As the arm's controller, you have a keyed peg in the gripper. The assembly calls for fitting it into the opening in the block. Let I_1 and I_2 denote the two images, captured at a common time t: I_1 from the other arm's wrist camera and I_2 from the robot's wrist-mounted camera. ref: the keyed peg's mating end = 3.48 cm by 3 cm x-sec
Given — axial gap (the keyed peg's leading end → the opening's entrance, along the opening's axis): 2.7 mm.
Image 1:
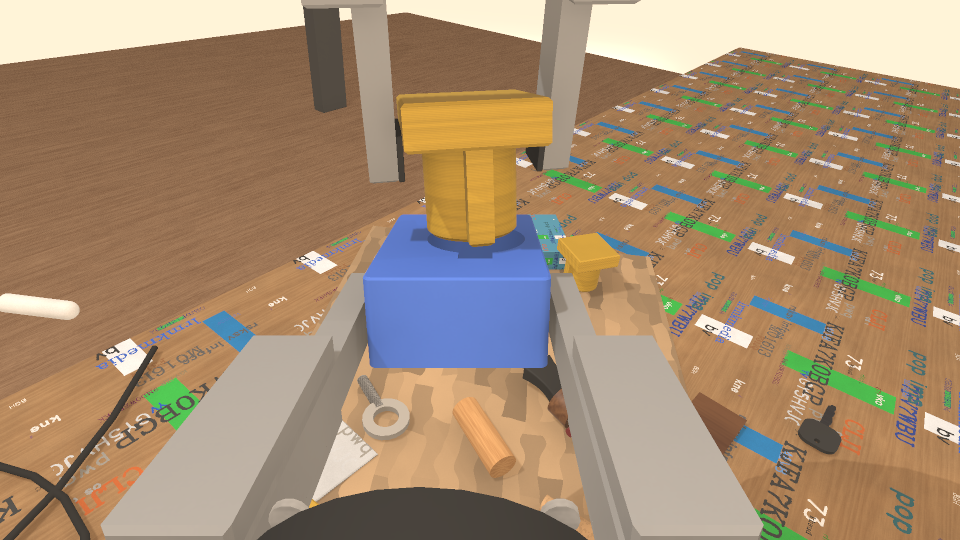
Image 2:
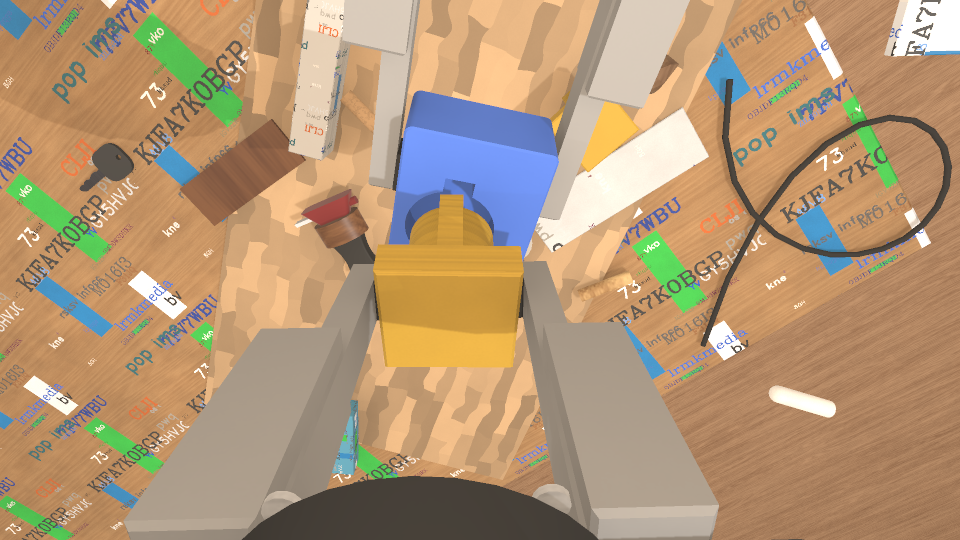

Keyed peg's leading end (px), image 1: (472, 228)
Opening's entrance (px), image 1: (476, 237)
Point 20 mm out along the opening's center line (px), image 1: (475, 178)
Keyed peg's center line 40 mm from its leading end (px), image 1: (467, 104)
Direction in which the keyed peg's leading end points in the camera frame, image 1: [0.03, 0.93, 0.36]
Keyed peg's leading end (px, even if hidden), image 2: (451, 238)
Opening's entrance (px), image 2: (449, 228)
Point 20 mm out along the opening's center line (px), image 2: (446, 265)
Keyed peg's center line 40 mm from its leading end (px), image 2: (449, 318)
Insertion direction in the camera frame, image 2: [0.01, -0.66, 0.75]
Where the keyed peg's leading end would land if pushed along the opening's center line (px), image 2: (452, 233)
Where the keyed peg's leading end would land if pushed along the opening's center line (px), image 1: (472, 236)
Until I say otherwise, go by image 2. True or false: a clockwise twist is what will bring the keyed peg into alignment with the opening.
True
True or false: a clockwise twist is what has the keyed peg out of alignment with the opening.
False
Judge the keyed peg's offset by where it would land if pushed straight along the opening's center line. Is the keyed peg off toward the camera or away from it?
away
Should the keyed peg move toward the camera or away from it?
toward
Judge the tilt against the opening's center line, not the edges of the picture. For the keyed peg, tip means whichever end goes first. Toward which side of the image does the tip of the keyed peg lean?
Left
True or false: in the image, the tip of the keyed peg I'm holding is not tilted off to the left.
False
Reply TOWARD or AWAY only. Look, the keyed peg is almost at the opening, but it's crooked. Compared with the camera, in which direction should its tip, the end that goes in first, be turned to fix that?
TOWARD
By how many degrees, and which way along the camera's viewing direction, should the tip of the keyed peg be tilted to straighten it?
2° toward the camera
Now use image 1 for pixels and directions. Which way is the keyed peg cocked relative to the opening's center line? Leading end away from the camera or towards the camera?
Away
